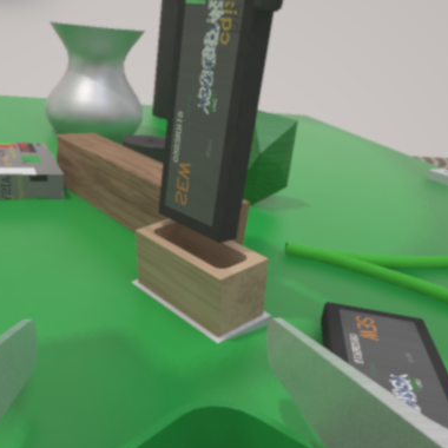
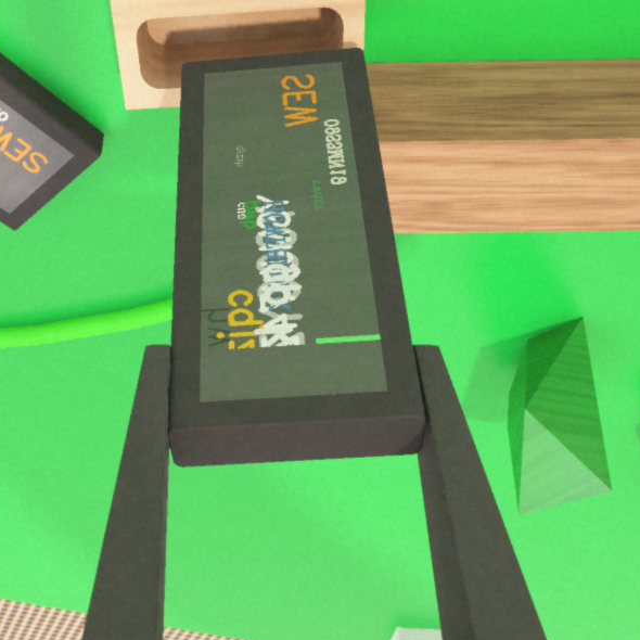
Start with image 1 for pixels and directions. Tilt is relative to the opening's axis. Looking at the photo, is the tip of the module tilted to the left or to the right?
To the left.
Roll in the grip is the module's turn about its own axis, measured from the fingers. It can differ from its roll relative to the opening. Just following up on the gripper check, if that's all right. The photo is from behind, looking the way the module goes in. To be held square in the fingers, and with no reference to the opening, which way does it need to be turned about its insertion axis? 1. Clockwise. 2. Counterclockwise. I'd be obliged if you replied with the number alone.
1
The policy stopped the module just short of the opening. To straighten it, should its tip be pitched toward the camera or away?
Its tip should be pitched away from the camera.
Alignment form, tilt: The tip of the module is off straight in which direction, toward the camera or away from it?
The tip is off straight by 5.9° toward the camera.
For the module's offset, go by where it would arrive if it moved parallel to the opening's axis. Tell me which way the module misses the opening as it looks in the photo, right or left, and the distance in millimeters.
Left, 1.2 millimeters
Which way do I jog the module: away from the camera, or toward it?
toward
